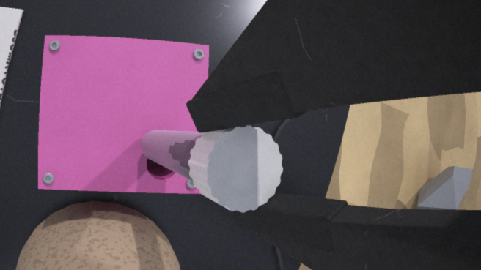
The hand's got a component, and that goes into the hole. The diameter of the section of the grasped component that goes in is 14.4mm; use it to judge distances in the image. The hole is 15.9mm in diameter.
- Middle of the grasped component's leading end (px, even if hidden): (155, 145)
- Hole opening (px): (162, 164)
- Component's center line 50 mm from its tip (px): (186, 153)
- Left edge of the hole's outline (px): (146, 164)
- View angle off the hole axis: 11 degrees
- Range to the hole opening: 16.1 cm
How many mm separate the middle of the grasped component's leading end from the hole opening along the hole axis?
Hard to tell from nearly end-on: about 0 to 15 mm. A look from the side would help.
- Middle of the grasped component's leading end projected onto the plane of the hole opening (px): (154, 144)
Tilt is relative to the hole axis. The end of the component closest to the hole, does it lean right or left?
It leans left.
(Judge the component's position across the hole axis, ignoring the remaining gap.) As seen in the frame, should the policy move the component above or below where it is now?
Below
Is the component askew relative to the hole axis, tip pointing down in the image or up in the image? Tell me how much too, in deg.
0 degrees
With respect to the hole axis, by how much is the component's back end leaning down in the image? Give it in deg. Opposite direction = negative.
0
